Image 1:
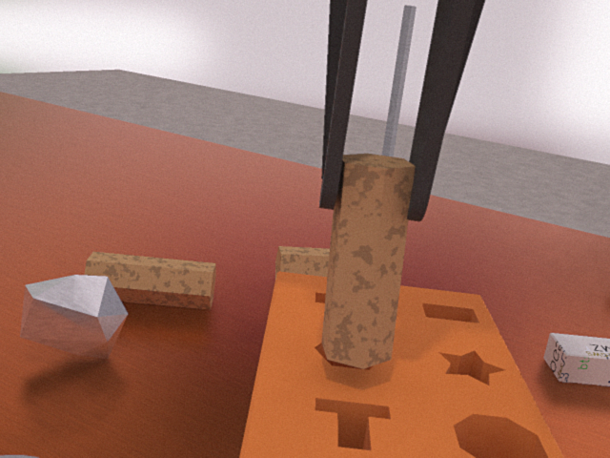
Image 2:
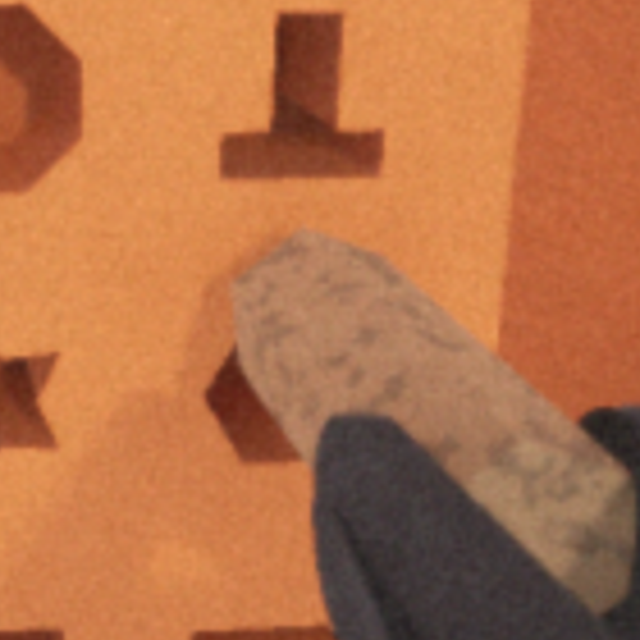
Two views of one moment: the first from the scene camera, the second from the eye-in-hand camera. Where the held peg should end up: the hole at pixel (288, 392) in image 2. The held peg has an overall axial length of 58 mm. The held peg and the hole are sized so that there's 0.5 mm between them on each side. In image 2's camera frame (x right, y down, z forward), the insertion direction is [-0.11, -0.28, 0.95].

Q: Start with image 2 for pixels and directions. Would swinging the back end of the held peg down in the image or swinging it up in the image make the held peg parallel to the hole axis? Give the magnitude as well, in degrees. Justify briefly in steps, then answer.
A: Tip at [310, 310]
30 mm back along its center line: [403, 415]
If it were straight, that would be at [393, 405]
The difference has a component of 10.0 px down in the image
At about 9.02 px/mm, that's 10.0 / 9.02 = 1.1 mm
Its back end leans asin(1.1 / 30) = 2° that way, so its tip points up in the image
Answer: 2° up

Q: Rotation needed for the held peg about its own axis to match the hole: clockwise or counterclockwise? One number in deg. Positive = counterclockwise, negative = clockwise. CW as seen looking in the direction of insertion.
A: 21

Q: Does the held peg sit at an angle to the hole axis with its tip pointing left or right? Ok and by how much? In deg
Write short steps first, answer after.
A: Tip at [310, 310]
30 mm back along its center line: [403, 415]
If it were straight, that would be at [393, 405]
The difference has a component of 10.5 px right
At about 9.41 px/mm, that's 10.5 / 9.41 = 1.1 mm
Its back end leans asin(1.1 / 30) = 2° that way, so its tip points left
Answer: 2° left

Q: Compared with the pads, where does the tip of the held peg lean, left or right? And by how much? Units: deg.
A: 3° left

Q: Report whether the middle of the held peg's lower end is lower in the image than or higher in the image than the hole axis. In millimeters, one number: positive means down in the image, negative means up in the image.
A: -14.3

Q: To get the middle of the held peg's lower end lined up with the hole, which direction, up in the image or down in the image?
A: Down
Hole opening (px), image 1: [349, 351]
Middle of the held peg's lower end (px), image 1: [355, 350]
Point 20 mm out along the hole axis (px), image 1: [357, 295]
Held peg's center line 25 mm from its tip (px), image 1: [363, 272]
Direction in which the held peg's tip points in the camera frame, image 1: [-0.07, 0.96, 0.29]
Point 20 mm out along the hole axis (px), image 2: [334, 457]
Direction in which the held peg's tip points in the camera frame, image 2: [-0.15, -0.31, 0.94]
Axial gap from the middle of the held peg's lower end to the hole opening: 8.4 mm
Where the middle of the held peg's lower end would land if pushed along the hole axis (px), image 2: [291, 289]
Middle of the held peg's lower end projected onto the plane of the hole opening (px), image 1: [352, 375]

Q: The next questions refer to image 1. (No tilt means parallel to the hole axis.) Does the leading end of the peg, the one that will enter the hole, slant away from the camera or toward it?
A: toward

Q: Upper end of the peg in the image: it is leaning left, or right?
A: left

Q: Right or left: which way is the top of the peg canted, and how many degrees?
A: Left, 2 degrees

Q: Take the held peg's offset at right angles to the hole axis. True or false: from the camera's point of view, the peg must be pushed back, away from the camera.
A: True
